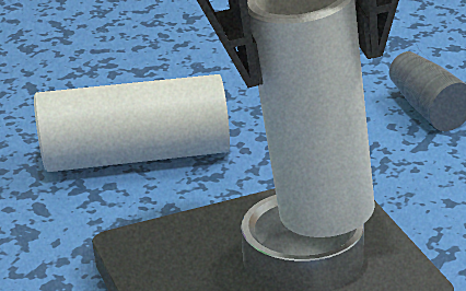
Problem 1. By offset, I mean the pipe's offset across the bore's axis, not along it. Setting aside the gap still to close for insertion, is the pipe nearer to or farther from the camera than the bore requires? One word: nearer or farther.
nearer
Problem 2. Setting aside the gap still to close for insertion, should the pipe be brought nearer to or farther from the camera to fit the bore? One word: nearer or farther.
farther
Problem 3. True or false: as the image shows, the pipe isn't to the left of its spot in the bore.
True
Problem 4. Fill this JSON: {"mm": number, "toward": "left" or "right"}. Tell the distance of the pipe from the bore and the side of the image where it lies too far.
{"mm": 8.5, "toward": "right"}
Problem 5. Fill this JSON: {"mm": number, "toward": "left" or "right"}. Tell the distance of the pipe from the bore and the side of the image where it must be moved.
{"mm": 8.5, "toward": "left"}
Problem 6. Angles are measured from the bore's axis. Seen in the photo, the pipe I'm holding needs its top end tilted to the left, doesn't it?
No
